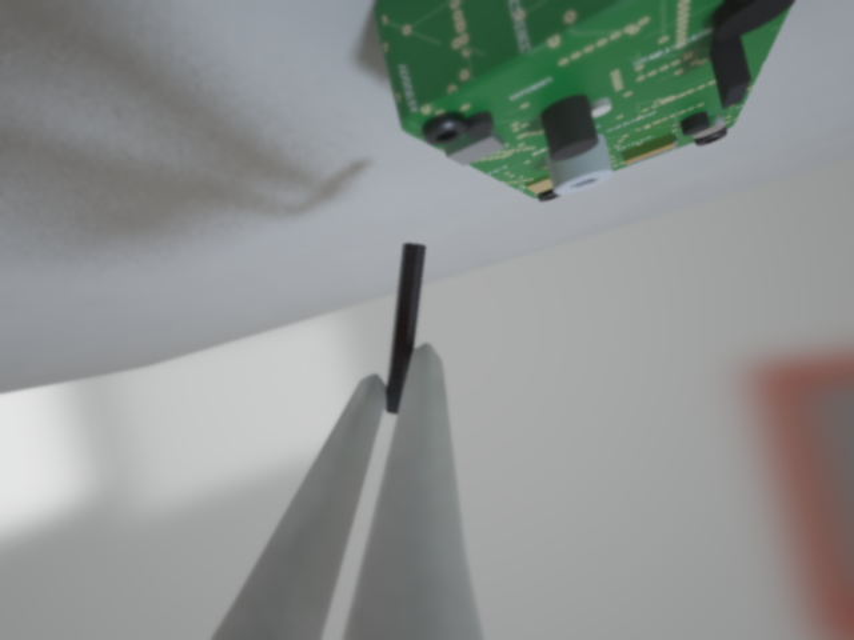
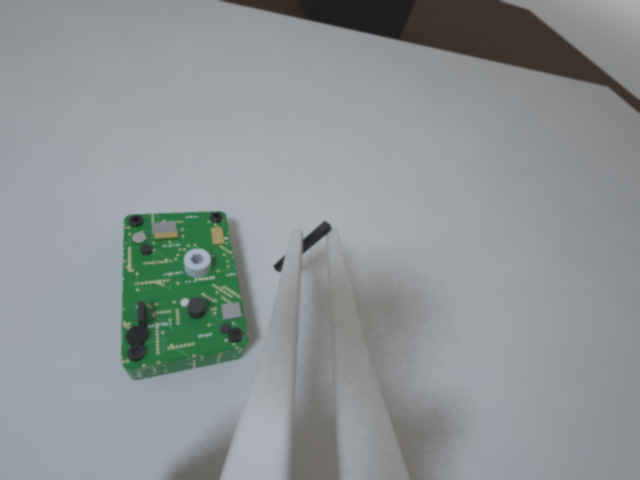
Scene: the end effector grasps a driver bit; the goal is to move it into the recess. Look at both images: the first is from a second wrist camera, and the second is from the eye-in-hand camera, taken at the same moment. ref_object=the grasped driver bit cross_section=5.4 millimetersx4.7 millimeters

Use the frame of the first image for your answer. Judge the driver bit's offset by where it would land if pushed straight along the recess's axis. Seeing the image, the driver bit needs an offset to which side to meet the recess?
The right
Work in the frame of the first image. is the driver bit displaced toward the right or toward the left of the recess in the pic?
toward the left
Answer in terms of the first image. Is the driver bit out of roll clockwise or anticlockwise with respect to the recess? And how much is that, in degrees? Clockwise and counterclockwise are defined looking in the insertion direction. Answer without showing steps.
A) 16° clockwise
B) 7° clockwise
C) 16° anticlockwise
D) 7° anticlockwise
A
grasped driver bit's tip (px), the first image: (414,244)
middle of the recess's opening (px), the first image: (583,184)
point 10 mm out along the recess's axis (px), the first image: (595,232)
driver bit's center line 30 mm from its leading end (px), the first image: (399,378)
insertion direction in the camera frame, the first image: [-0.24, -0.97, -0.01]
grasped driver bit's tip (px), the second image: (277,267)
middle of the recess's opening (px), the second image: (197,258)
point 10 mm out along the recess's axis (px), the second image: (197,245)
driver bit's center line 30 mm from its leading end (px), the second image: (315,235)
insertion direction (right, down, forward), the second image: [-0.27, 0.57, 0.78]
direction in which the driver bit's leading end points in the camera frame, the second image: [-0.61, 0.48, 0.63]
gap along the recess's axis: 1.9 mm
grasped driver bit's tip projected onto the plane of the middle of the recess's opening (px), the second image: (277,269)
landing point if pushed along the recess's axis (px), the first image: (412,235)
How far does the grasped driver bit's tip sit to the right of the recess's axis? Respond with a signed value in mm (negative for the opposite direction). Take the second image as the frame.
36.3
